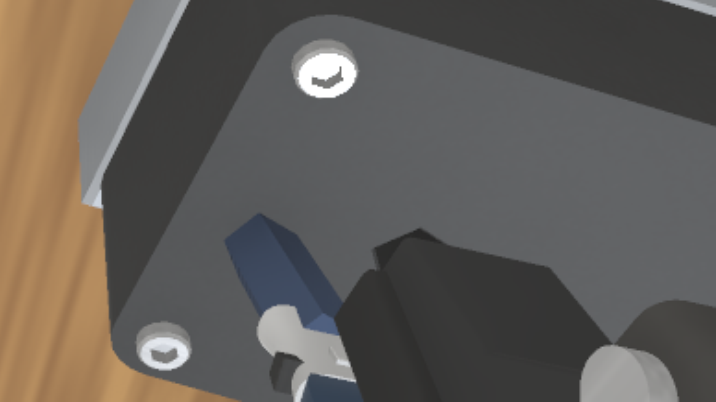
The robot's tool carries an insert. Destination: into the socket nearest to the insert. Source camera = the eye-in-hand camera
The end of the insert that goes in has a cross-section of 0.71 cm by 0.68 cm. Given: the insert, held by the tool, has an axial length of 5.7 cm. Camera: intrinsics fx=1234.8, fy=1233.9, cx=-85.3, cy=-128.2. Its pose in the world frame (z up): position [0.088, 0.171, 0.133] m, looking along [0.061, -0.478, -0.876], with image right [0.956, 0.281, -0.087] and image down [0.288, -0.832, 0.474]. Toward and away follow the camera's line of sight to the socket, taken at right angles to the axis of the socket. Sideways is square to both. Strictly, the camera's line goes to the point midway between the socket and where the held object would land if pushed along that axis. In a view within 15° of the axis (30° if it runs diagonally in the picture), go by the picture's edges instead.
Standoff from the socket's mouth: 0.0012 m
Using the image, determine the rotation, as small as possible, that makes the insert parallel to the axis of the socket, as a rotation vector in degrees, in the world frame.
[19, 0, 0]
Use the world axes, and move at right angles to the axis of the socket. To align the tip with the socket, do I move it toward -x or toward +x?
+x
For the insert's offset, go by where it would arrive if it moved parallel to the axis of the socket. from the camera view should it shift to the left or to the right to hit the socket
to the right
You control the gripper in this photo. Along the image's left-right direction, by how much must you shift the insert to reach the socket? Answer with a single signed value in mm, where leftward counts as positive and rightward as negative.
-13.7 mm
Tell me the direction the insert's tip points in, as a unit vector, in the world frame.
[0.00, -0.33, -0.94]
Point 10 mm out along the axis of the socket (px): (443,343)
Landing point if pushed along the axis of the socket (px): (257,237)
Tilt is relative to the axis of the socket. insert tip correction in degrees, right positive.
11
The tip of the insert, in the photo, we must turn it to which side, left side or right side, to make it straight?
right
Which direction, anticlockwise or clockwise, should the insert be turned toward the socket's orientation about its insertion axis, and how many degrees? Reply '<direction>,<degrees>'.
clockwise,4
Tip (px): (259,246)
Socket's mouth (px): (413,261)
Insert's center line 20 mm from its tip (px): (329,362)
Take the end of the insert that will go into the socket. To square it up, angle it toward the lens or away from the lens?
Toward the lens
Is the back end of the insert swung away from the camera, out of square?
No
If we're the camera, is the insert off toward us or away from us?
toward us
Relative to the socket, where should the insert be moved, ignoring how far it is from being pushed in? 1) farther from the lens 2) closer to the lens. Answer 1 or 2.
1
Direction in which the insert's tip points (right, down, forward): [-0.01, -0.17, 0.99]
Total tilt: 19 degrees
